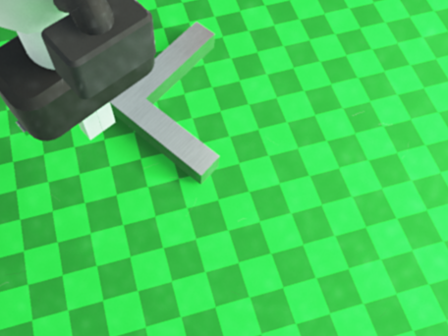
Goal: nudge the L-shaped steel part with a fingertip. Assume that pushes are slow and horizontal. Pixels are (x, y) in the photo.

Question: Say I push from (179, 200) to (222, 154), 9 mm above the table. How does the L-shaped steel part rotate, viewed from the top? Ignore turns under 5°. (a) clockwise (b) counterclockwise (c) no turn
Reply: b
